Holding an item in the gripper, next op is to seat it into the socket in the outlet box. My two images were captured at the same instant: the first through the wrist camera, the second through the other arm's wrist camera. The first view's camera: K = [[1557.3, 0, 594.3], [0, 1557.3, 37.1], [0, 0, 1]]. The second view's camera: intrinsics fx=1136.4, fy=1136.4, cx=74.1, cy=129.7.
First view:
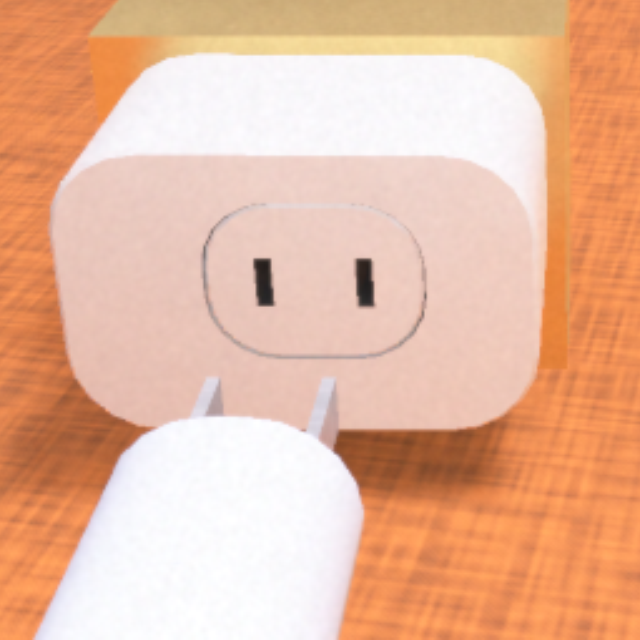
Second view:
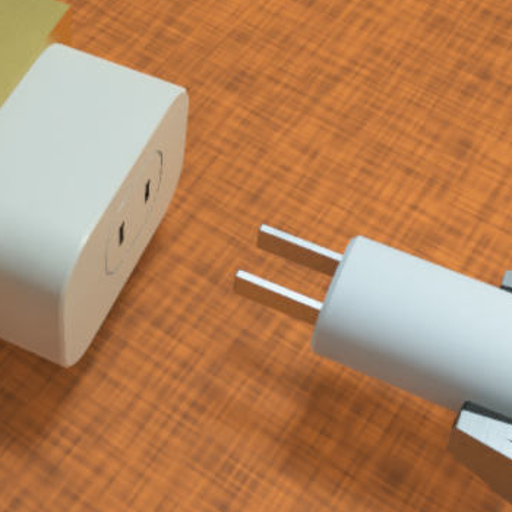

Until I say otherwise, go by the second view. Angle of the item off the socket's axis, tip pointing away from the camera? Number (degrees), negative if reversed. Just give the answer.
0
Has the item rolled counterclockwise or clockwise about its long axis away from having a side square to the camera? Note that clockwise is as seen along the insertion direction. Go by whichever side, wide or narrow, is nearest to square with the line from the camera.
Clockwise
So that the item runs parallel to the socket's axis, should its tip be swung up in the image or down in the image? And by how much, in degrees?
0°
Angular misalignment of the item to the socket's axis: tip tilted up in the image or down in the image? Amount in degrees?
0°
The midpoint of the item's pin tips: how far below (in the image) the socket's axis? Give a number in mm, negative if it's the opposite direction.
0.1
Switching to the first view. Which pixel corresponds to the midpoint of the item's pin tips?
[274, 400]
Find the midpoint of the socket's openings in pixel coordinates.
[314, 282]
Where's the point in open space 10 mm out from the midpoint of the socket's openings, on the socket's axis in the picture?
[300, 325]
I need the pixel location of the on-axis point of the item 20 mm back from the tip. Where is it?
[233, 517]
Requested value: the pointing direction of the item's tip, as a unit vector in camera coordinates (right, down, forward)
[0.01, -0.36, 0.93]
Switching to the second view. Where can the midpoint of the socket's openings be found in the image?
[134, 212]
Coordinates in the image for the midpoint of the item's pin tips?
[246, 257]
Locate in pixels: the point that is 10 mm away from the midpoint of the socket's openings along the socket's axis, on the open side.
[177, 229]
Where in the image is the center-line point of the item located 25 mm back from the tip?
[364, 305]
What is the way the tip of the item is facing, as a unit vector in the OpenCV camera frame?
[-0.89, -0.34, 0.31]
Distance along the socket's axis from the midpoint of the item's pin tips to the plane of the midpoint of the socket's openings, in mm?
25.5 mm
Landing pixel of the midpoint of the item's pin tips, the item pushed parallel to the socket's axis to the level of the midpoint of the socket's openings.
[134, 213]
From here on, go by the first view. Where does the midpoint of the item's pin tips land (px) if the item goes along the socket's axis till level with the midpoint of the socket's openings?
[313, 282]
